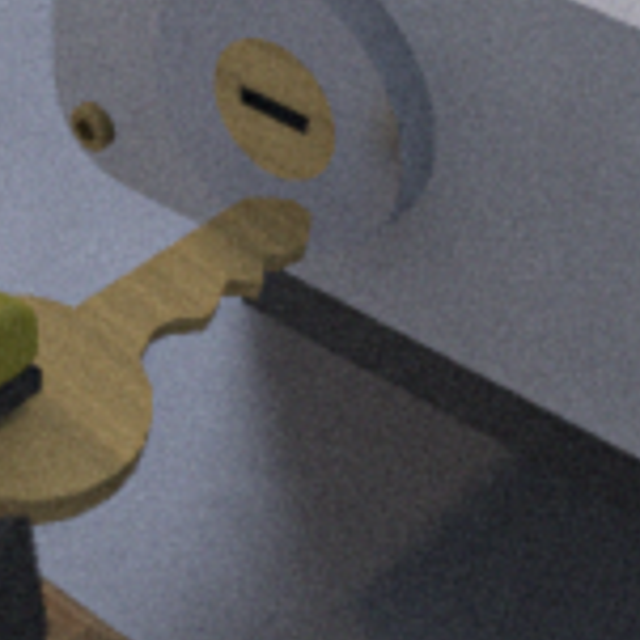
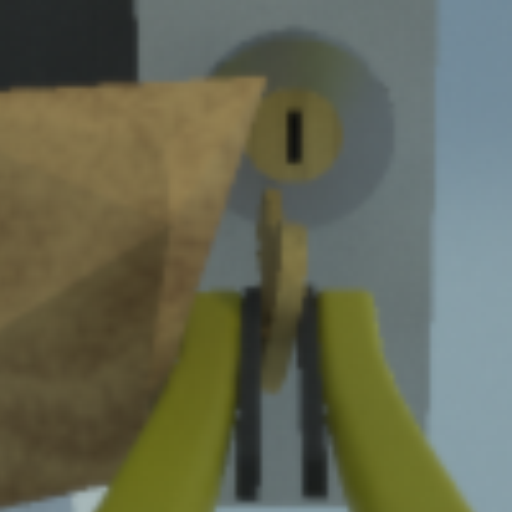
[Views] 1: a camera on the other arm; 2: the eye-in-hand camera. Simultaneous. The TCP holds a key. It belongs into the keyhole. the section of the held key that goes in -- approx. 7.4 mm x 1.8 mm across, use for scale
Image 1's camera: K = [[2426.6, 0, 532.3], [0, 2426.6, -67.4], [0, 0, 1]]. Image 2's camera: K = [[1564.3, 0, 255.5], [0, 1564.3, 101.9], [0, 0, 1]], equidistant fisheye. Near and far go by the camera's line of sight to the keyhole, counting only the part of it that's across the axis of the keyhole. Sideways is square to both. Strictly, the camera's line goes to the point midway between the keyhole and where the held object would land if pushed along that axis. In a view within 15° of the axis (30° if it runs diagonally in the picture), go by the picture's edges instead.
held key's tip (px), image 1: (300, 214)
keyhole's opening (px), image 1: (273, 109)
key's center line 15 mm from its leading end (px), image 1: (177, 296)
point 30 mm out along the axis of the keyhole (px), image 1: (17, 278)
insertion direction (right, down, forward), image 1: [0.57, -0.37, 0.73]
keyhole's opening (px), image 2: (293, 135)
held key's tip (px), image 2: (266, 206)
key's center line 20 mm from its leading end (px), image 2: (272, 265)
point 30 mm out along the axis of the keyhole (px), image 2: (297, 215)
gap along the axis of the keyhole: 5.9 mm
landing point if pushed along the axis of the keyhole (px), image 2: (266, 191)
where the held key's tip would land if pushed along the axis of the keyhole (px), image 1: (345, 182)

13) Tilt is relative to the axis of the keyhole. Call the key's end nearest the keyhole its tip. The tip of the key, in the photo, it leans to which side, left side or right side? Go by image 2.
left

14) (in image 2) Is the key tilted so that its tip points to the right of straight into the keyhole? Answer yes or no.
no

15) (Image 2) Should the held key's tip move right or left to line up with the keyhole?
right

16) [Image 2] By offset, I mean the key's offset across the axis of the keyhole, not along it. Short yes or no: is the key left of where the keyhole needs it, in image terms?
Yes

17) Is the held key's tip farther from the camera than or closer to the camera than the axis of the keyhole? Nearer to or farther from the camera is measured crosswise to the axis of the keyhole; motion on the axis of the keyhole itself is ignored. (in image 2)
farther

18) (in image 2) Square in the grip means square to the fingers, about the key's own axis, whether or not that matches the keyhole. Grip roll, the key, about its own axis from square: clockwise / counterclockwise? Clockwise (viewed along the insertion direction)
clockwise

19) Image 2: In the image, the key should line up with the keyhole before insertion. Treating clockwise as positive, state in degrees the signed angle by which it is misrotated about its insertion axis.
+12°

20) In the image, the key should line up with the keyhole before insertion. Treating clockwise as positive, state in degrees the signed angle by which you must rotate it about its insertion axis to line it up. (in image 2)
-12°
